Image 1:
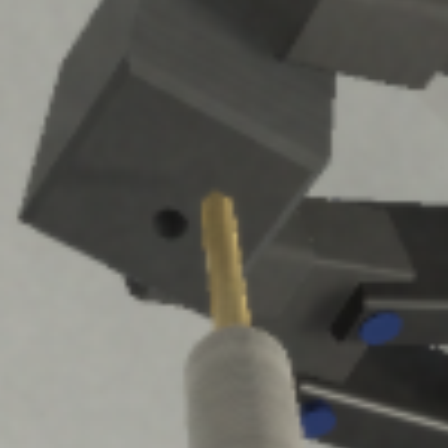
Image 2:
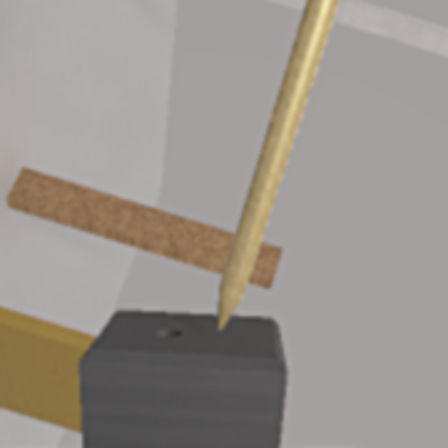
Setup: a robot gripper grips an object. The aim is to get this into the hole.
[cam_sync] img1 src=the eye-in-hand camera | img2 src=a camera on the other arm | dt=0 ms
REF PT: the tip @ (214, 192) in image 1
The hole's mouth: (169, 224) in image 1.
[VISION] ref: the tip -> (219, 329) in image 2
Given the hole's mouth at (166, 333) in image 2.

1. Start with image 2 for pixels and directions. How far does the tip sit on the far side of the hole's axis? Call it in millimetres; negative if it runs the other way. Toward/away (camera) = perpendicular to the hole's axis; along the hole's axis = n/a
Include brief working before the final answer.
Image 2: tip at (219, 329), hole at (166, 333)
Image 1: tip at (214, 192), hole at (169, 224)
Let g be the gap along the axis, d the offset away from image 2's camera, and s the offset to the right in image 2
s ≈ 5.7 mm
In image 2 it looks 0.5 mm out along the axis: 0.97 g + 0.24 d - 0.01 s = 0.5
In image 1 it looks 3.4 mm across the axis (right is positive): -0.95 d + 0.31 s = 3.4
Solving: g = 1.0 mm, d = -1.7 mm
Answer: -1.7
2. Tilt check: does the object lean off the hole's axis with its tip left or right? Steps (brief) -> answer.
Tip at (219, 329)
20 mm back along its center line: (284, 122)
If it were straight, that would be at (231, 112)
The difference has a component of 53.6 px right
At about 10.71 px/mm, that's 53.6 / 10.71 = 5.0 mm
Its rear end leans asin(5.0 / 20) = 14° that way, so its tip points left
Answer: left
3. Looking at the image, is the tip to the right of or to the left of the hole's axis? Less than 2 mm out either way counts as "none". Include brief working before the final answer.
Tip at (219, 329), hole at (166, 333)
Gap along the axis ≈ 1.0 mm
Pushed straight in, it lands at (218, 339)
Its miss has a component of 52.3 px right
Scale that way ≈ 9.2 px/mm
Offset = 52.3 / 9.2 = 5.7 mm
Answer: right
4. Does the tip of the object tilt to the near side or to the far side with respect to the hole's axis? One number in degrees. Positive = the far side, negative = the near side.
+1
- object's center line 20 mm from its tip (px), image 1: (225, 280)
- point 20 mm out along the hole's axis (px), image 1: (145, 358)
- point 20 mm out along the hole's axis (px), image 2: (170, 122)
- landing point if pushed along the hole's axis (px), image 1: (215, 186)
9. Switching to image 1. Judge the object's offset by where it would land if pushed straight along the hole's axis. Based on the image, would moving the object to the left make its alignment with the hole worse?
No
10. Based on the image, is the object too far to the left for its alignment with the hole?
No
